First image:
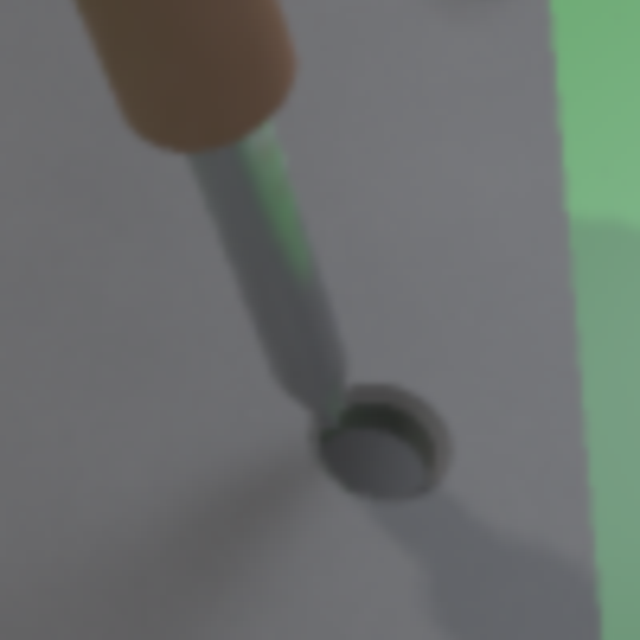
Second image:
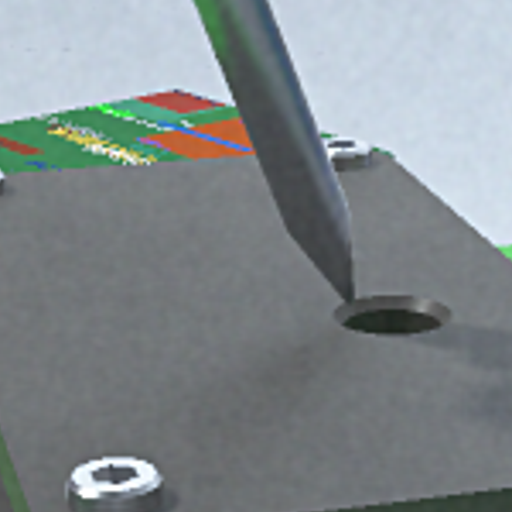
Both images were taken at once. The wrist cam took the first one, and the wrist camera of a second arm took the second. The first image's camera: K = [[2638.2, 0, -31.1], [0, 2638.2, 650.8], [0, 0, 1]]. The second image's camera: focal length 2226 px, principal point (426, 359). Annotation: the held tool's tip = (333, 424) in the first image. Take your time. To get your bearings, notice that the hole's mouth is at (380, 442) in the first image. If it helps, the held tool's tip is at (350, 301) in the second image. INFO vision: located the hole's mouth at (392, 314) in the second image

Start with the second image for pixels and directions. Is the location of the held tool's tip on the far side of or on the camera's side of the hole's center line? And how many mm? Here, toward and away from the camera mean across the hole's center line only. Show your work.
The second image: tip at (350, 301), hole at (392, 314)
The first image: tip at (333, 424), hole at (380, 442)
Let g be the gap along the axis, d the offset away from the second image's camera, and s the offset to the right in the second image
s ≈ -3.3 mm
In the second image it looks 1.0 mm out along the axis: 0.94 g + 0.33 d = 1.0
In the first image it looks 0.2 mm out along the axis: 0.6 g + 0.8 d = 0.2
Solving: g = 1.3 mm, d = -0.7 mm
So: 0.7 mm to the camera's side
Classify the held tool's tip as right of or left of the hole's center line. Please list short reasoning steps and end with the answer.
Tip at (350, 301), hole at (392, 314)
Gap along the axis ≈ 1.4 mm
Pushed straight in, it lands at (350, 318)
Its miss has a component of 41.6 px left
Scale that way ≈ 12.49 px/mm
Offset = 41.6 / 12.49 = 3.3 mm
So: Left
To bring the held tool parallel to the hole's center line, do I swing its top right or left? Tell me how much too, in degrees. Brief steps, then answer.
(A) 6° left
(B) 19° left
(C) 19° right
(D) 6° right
Tip at (350, 301)
20 mm back along its center line: (262, 79)
If it were straight, that would be at (349, 52)
The difference has a component of 86.1 px left
At about 13.18 px/mm, that's 86.1 / 13.18 = 6.5 mm
Its top leans asin(6.5 / 20) = 19° that way, so its tip points right
So: C
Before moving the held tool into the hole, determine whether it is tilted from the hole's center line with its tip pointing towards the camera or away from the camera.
Away
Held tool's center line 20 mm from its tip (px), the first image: (269, 251)
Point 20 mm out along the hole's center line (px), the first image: (444, 251)
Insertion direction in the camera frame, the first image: [-0.06, 0.51, 0.86]
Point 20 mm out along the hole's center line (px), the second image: (392, 68)
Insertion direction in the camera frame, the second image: [-0.01, 0.94, 0.35]
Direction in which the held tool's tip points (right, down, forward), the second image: [0.32, 0.82, 0.48]
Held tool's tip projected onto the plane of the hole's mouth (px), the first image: (329, 436)
